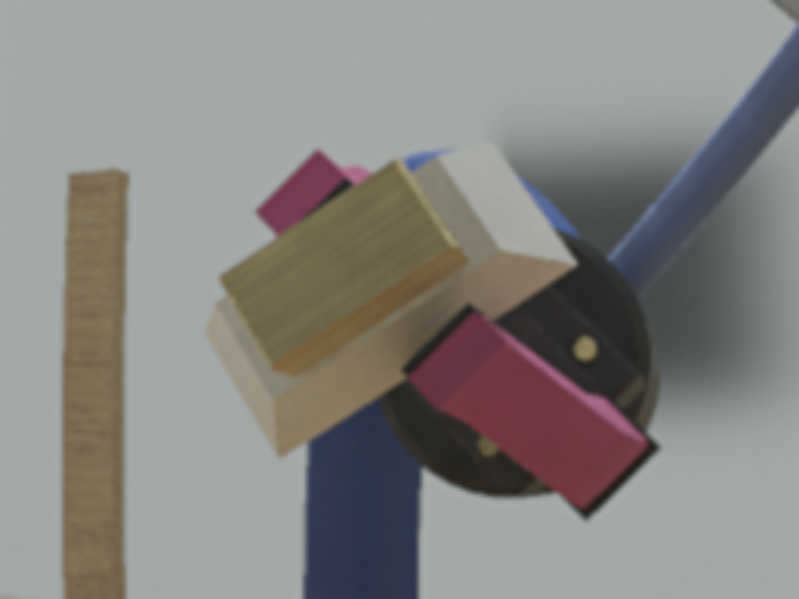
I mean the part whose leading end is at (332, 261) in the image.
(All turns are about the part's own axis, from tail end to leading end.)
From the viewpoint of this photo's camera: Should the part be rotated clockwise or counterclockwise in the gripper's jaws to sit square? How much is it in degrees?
counterclockwise, 10.8°
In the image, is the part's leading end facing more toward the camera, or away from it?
toward
